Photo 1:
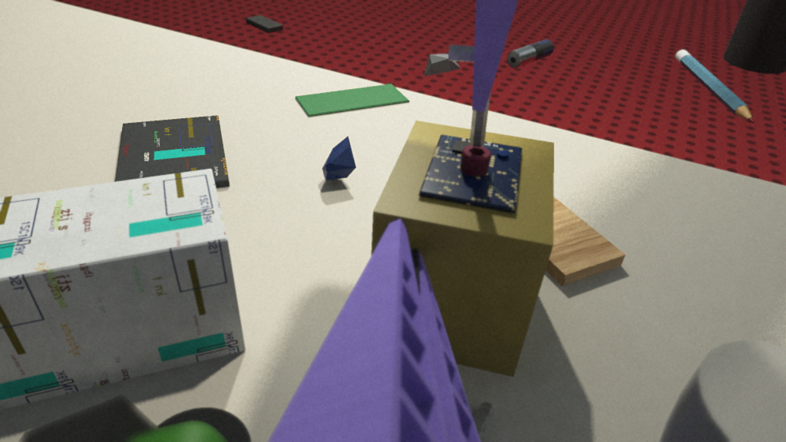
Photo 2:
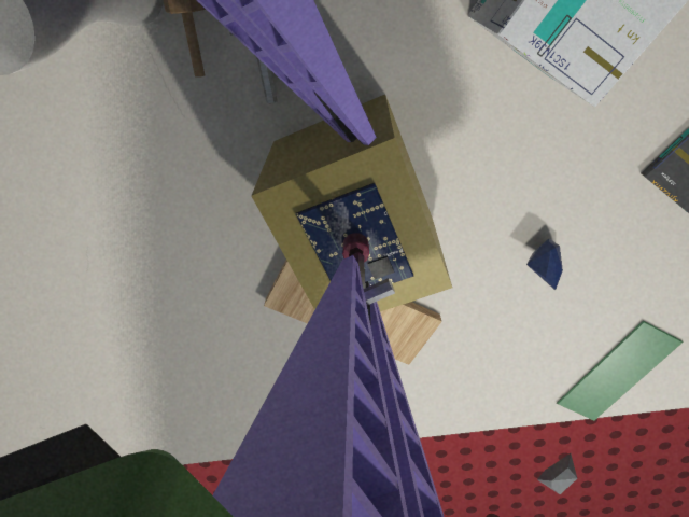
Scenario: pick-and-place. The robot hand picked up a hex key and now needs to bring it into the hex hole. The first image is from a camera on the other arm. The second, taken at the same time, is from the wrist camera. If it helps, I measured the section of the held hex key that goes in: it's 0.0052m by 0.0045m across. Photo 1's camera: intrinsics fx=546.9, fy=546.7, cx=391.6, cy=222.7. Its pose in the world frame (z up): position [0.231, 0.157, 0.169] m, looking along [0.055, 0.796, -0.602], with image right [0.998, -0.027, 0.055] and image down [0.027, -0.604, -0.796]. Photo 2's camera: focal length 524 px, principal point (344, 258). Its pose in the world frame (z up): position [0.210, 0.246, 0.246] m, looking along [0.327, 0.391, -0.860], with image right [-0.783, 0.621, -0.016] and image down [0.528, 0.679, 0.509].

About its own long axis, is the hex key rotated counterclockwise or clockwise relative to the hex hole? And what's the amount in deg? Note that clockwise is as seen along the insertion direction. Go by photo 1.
Counterclockwise, 4 degrees
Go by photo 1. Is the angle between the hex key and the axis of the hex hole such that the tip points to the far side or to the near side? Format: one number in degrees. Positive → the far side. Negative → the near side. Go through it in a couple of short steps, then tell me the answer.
If it were straight, the hex key would be seen about 62° from end-on
It's seen about 56° from end-on
Its tail end leans 62 - 56 = 6° to the near side, so its tip points to the far side
Answer: 6
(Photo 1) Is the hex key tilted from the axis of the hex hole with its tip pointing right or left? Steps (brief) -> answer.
Tip at (476, 143)
10 mm back along its center line: (479, 119)
If it were straight, that would be at (481, 117)
The difference has a component of 1.5 px left
At about 2.97 px/mm, that's 1.5 / 2.97 = 0.5 mm
Its tail end leans asin(0.5 / 10) = 3° that way, so its tip points right
Answer: Right
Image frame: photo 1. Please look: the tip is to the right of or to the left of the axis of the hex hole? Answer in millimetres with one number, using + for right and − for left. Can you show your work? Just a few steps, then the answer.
Tip at (476, 143), hex hole at (477, 151)
Gap along the axis ≈ 2.7 mm
Pushed straight in, it lands at (475, 150)
Its miss has a component of 1.4 px left
Scale that way ≈ 2.85 px/mm
Offset = 1.4 / 2.85 = 0.5 mm
Answer: -0.5
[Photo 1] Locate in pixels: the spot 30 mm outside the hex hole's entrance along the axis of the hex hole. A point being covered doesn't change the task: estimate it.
(490, 69)
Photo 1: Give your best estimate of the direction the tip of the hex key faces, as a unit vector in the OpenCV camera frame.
[0.02, 0.73, 0.68]
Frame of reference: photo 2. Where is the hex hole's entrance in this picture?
(355, 253)
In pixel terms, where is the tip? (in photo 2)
(357, 258)
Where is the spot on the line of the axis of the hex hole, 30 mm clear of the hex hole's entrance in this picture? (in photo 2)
(356, 299)
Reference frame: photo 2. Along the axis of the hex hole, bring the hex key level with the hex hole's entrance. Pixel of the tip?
(357, 254)
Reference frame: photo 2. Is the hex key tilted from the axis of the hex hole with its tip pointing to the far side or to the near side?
Far side
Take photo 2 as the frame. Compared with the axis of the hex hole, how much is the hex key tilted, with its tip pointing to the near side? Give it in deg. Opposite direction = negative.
-7
